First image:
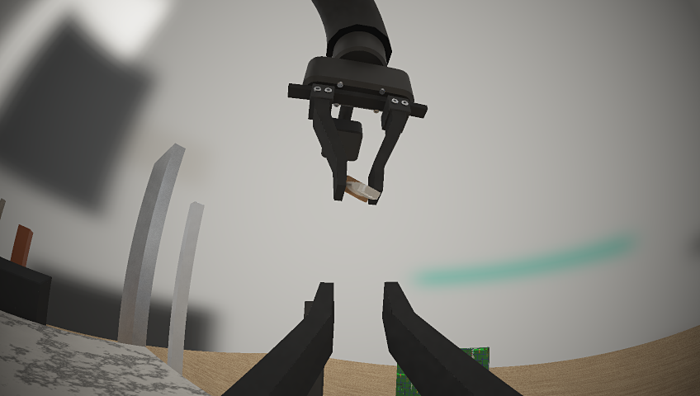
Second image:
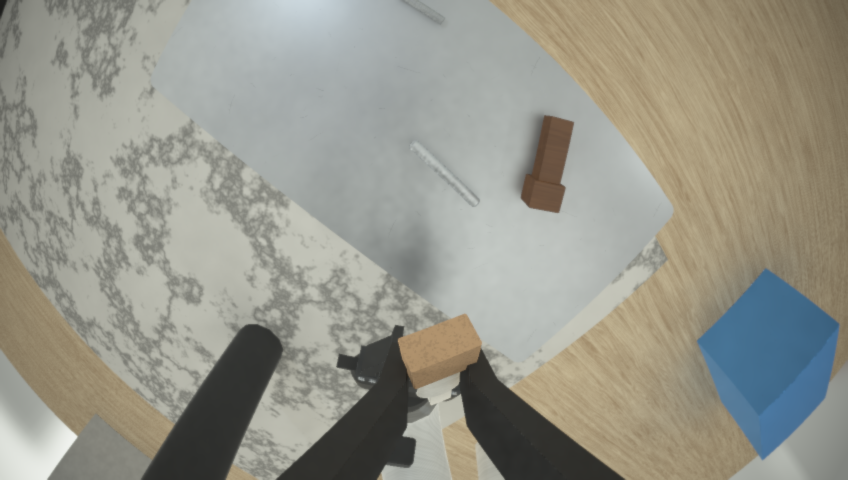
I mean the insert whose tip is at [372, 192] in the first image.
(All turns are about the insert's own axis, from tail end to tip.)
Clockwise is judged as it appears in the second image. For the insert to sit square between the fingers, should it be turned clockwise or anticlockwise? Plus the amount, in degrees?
21° clockwise

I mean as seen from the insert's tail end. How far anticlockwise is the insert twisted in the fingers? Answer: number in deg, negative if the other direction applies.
+21

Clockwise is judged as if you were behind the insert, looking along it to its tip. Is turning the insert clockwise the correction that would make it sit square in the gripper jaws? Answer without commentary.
Yes
